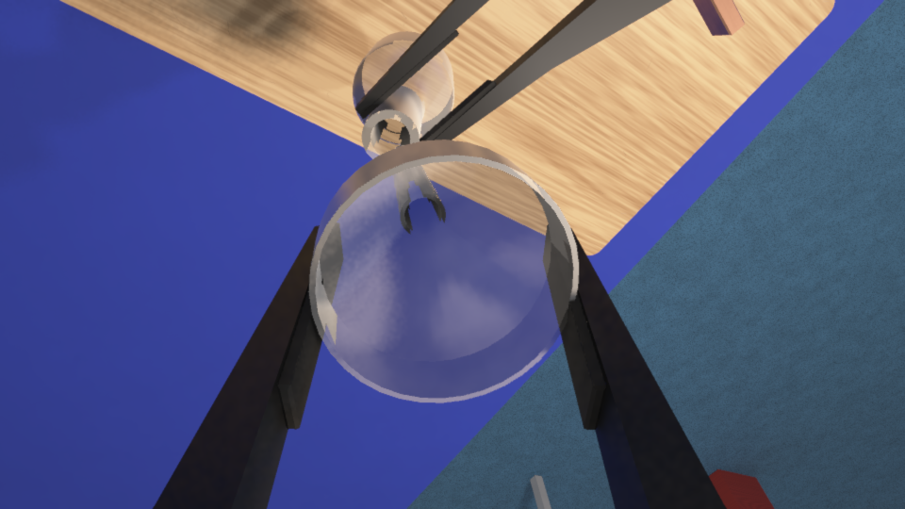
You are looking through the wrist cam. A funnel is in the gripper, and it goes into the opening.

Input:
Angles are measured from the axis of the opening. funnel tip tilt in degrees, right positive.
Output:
-6
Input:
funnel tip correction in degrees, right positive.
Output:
6
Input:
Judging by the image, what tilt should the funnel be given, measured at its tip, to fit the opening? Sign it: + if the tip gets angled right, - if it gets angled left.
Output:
6°
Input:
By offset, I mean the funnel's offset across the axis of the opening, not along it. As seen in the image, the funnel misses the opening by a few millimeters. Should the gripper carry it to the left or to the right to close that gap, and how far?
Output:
To the left, 5 mm
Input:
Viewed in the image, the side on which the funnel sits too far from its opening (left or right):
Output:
Right
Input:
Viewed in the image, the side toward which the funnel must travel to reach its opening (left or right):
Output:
Left
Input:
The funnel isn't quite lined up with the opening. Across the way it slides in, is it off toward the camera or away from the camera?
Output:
toward
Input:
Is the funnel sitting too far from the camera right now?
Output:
No
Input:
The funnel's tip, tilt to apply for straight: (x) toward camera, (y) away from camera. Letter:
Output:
x
